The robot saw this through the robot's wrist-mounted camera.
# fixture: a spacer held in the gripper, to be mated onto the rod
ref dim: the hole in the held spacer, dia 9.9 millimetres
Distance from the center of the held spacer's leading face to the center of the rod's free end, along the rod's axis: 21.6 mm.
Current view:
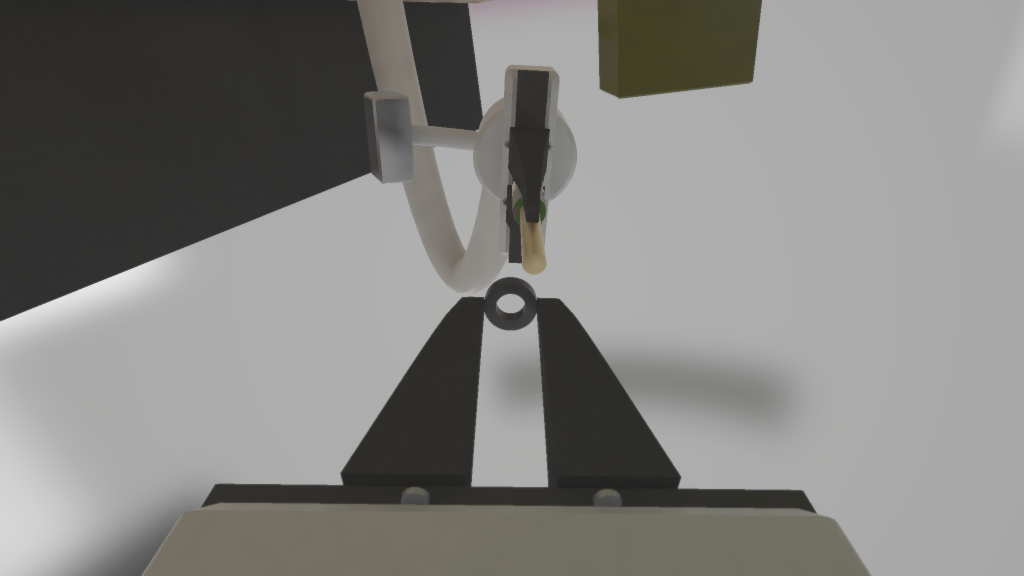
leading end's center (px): [510, 300]
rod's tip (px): [534, 263]
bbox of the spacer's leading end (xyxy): [485, 276, 536, 322]
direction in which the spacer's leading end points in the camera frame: [0.00, -0.42, 0.91]
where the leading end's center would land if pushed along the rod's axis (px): [510, 270]

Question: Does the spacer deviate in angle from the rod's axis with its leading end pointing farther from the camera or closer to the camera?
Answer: farther

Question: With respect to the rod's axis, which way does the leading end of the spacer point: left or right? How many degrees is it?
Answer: 0°

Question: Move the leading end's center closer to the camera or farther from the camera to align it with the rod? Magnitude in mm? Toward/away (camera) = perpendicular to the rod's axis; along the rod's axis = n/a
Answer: closer, 2.4 mm

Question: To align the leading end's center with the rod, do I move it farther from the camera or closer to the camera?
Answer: closer

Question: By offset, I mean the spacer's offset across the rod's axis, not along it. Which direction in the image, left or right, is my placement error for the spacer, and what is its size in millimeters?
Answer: Left, 9.1 mm
